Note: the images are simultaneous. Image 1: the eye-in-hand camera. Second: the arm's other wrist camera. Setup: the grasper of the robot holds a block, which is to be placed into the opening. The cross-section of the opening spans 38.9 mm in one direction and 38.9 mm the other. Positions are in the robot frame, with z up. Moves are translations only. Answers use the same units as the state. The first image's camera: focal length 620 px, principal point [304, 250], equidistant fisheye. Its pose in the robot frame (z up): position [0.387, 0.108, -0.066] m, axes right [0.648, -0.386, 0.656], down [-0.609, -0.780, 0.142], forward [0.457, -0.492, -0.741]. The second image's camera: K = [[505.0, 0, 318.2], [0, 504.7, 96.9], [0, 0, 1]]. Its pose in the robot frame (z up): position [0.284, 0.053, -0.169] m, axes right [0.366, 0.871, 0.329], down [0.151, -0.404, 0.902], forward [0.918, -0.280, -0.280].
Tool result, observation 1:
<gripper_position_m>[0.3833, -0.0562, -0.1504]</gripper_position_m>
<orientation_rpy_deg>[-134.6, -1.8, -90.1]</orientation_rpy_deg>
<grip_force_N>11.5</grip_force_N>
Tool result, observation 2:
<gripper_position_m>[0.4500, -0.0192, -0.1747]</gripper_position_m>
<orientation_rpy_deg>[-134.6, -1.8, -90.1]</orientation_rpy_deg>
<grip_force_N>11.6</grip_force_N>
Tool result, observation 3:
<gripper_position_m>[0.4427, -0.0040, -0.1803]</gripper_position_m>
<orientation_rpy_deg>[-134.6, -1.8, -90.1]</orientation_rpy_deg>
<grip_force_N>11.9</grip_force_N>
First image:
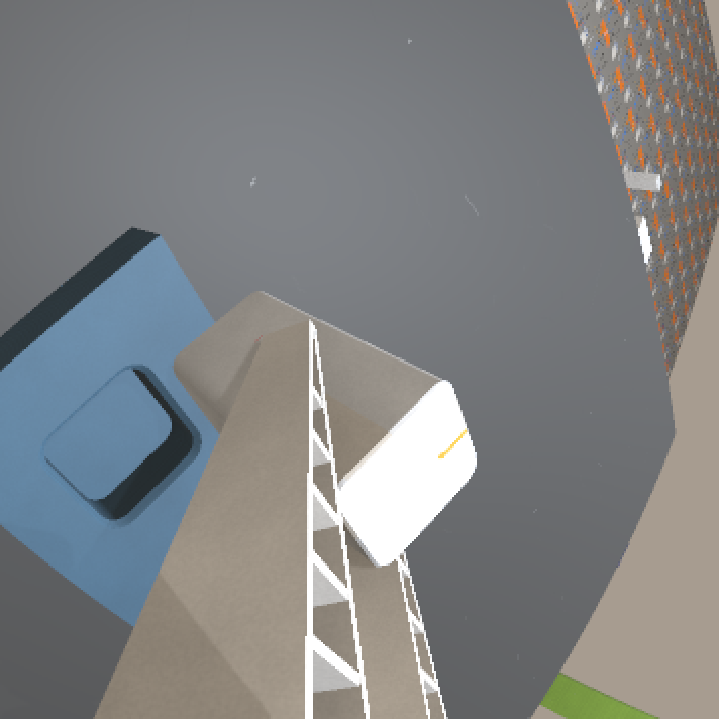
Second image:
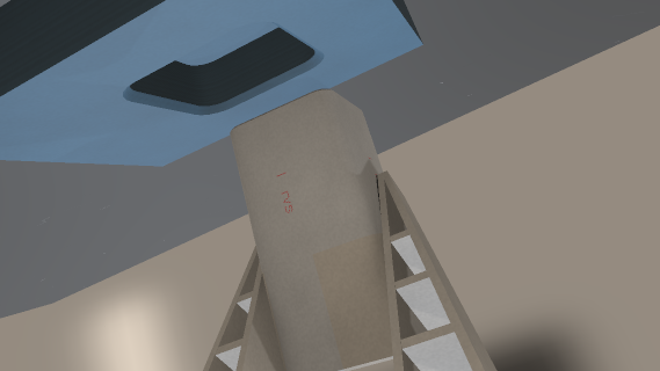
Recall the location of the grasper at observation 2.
[0.4500, -0.0192, -0.1747]
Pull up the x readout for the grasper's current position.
0.4427 m
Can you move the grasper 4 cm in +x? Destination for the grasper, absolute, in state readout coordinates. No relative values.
[0.4827, -0.0040, -0.1803]
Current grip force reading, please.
11.9 N
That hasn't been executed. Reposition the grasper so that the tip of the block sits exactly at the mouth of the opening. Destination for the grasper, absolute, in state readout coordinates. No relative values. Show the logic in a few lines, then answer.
Now at [0.4427, -0.0040, -0.1803]
Move by [-0.0432, 0.0024, -0.0065]
x: 0.4427 - 0.0432 = 0.3995
y: -0.0040 + 0.0024 = -0.0016
z: -0.1803 - 0.0065 = -0.1868
Answer: [0.3995, -0.0016, -0.1868]
